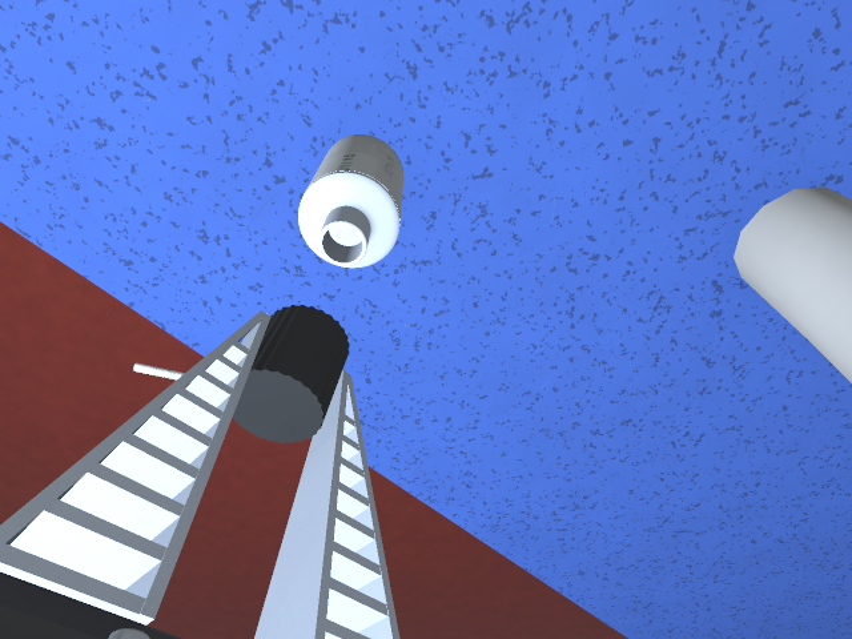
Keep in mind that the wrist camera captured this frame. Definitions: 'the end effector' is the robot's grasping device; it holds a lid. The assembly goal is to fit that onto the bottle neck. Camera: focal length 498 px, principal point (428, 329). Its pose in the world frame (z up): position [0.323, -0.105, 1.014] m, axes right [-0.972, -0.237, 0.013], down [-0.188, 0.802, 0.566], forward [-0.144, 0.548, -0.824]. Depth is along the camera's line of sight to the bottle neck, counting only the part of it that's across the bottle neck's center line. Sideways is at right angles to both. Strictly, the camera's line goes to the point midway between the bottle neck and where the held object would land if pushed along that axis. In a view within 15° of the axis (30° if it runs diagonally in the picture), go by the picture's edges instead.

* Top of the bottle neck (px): (342, 244)
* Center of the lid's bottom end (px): (307, 340)
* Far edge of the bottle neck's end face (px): (336, 264)
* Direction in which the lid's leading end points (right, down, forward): [0.10, -0.58, 0.81]
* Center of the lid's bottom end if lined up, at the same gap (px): (312, 343)
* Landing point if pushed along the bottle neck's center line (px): (338, 242)
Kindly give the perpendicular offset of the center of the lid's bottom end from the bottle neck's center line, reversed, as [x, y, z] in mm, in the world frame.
[-1.7, 0.6, 0.0]
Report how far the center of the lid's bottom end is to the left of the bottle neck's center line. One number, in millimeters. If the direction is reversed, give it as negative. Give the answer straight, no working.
1.8
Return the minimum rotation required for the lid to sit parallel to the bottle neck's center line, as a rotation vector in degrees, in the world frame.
[3, -6, 0]
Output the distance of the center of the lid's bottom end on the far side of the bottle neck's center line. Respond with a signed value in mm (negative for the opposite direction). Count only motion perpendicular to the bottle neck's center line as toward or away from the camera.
-0.4
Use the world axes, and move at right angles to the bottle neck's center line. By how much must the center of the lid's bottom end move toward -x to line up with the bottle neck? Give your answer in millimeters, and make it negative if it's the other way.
1.7
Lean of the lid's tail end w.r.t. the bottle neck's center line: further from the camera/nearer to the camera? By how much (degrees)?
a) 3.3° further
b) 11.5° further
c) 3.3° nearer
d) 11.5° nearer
a
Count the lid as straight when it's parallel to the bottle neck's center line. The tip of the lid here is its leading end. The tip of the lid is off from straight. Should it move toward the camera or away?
away
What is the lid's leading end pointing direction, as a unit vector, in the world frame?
[-0.10, -0.04, -0.99]
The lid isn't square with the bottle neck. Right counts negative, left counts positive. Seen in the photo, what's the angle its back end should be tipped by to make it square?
-5.6°
